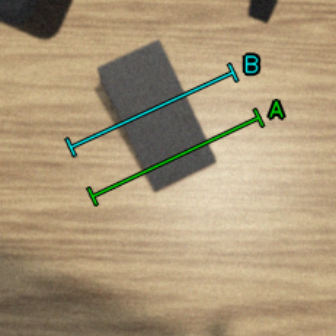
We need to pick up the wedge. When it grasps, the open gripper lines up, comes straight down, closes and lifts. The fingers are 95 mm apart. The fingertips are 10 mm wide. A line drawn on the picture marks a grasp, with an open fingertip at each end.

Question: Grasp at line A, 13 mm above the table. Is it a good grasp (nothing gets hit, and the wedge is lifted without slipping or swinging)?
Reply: No.
